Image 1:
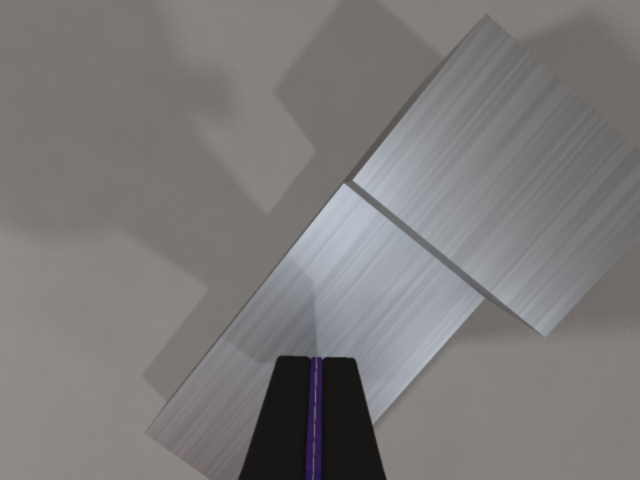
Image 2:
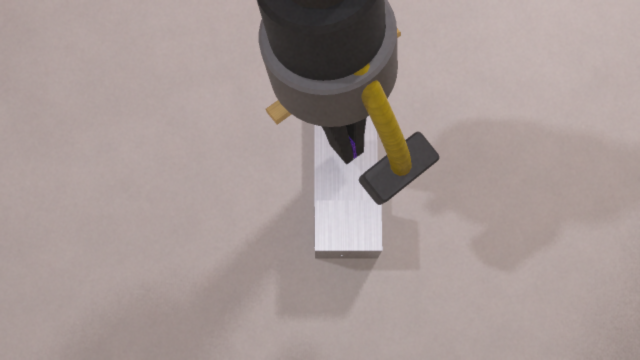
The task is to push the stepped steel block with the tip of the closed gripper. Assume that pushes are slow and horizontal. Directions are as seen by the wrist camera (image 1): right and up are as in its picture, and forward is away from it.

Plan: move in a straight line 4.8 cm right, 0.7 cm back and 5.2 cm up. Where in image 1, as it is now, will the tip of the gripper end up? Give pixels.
[538, 168]

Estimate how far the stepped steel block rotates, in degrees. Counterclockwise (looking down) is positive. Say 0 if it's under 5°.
0

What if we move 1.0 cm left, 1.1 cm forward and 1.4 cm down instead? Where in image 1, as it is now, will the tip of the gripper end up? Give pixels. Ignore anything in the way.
[276, 434]

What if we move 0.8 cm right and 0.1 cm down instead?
[349, 402]

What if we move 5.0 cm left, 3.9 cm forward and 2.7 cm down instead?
[167, 429]

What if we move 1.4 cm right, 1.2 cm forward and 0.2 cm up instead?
[367, 370]

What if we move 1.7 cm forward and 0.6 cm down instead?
[316, 393]

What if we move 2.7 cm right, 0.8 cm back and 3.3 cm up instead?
[443, 258]
